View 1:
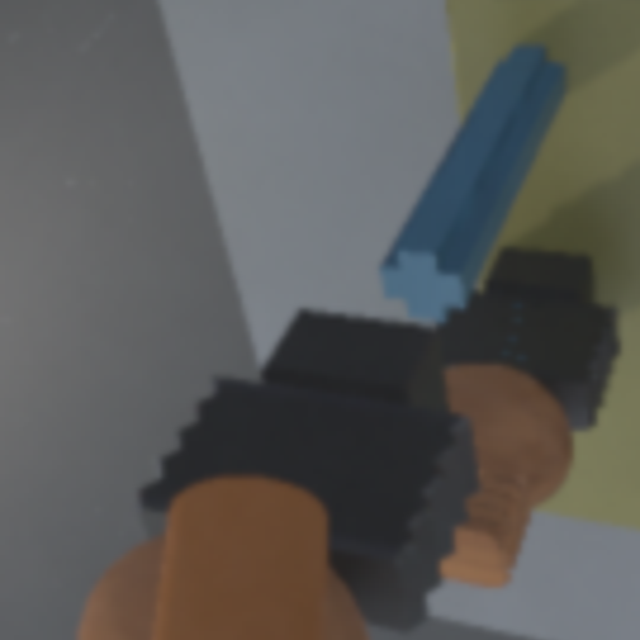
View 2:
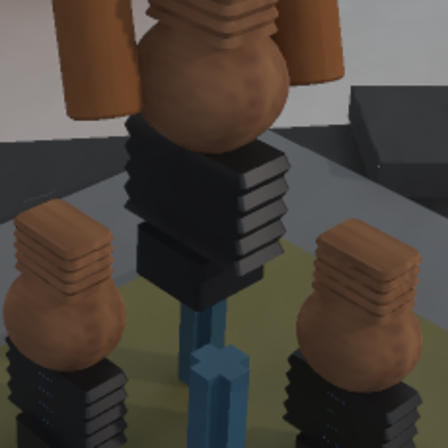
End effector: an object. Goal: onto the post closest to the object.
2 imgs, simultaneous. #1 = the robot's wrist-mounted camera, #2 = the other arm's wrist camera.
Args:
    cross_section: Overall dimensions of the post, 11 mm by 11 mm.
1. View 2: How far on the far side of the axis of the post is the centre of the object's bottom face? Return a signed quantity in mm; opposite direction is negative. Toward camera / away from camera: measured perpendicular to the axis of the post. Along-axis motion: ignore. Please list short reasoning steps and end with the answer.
View 2: leading end at (199, 275), post at (219, 362)
View 1: leading end at (376, 371), post at (421, 287)
Let g be the gap along the axis, d the offset away from view 2's camera, and s the offset to the right in view 2
s ≈ -4.5 mm
In view 2 it looks 15.2 mm out along the axis: 0.79 g + 0.62 d + 0.01 s = 15.2
In view 1 it looks 0.0 mm across the axis (right is positive): 0.95 d - 0.31 s = 0.0
Solving: g = 20.4 mm, d = -1.5 mm
Answer: -1.5

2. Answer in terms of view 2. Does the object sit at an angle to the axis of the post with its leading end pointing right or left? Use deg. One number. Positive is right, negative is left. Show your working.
Leading end at (199, 275)
50 mm back along its center line: (210, 21)
If it were straight, that would be at (210, 21)
The difference has a component of 0.2 px right
At about 6.12 px/mm, that's 0.2 / 6.12 = 0.0 mm
Its rear end leans asin(0.0 / 50) = 0° that way
Answer: 0

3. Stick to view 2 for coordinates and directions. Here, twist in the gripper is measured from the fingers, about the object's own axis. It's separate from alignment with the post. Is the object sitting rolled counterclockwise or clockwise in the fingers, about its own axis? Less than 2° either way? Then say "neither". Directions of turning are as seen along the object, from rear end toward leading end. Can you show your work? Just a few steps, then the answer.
Across its leading end, its midline runs from (168, 255) to (233, 296)
Square in the fingers, that would run from (181, 251) to (219, 301)
So it's rolled about 20° counterclockwise
Answer: counterclockwise
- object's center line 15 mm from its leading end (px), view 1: (326, 466)
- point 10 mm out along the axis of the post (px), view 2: (222, 319)
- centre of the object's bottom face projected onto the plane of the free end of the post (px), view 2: (196, 365)
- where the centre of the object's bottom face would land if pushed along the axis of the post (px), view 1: (433, 263)

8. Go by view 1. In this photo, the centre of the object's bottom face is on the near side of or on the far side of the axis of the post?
near side

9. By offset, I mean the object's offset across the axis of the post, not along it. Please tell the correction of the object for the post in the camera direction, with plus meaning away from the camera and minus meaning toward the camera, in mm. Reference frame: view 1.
+4.7 mm
